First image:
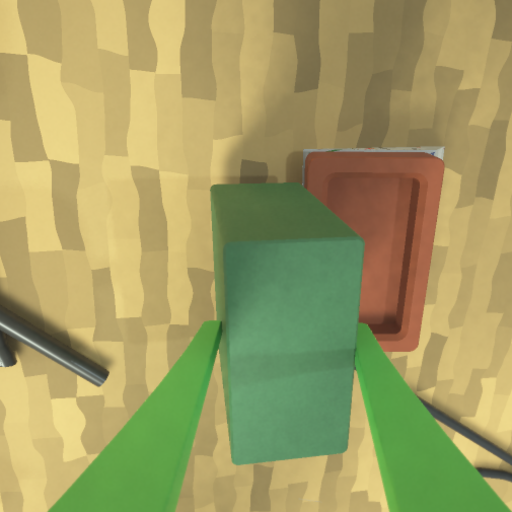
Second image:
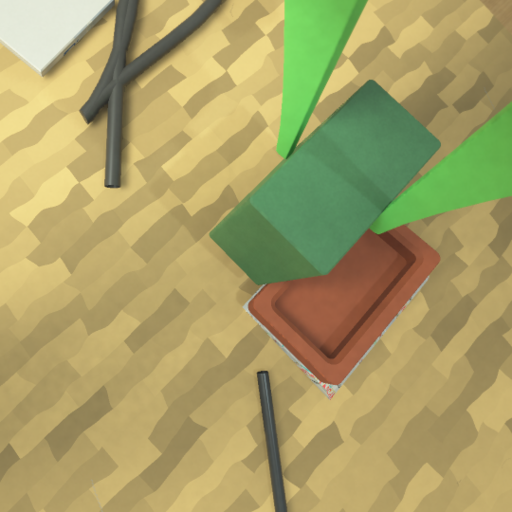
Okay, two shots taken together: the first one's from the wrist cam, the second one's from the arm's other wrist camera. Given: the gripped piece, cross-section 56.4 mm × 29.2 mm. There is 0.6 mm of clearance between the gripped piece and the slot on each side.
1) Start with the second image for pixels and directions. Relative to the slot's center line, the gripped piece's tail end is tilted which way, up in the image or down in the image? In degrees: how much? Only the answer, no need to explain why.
Down, 6 degrees
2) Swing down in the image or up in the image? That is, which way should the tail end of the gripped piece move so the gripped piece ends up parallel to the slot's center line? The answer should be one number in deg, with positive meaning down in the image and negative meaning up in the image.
-6
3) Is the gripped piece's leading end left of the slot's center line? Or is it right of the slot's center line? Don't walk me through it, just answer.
Left
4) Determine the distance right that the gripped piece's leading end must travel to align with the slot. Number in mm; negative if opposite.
+27.3
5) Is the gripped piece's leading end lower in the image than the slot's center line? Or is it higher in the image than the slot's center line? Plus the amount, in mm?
Higher, 27.1 mm
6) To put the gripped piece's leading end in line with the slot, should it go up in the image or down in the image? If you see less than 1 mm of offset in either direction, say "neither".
Down
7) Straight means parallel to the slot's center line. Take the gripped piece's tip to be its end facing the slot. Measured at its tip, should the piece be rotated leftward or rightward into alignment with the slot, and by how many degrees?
Rightward, 6°
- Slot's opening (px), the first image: [368, 263]
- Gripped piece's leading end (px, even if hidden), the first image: [257, 267]
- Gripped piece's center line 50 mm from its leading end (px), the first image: [283, 335]
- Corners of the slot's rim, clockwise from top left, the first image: [328, 178], [422, 179], [402, 336], [320, 336]
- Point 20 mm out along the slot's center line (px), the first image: [380, 285]
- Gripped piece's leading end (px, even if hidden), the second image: [278, 213]
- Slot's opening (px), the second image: [348, 280]
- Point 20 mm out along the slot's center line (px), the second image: [368, 271]
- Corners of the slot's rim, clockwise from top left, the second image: [362, 207], [420, 256], [333, 361], [273, 303]
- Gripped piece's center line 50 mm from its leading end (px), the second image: [330, 182]
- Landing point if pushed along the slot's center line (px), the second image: [276, 215]
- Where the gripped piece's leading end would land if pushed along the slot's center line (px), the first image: [257, 264]
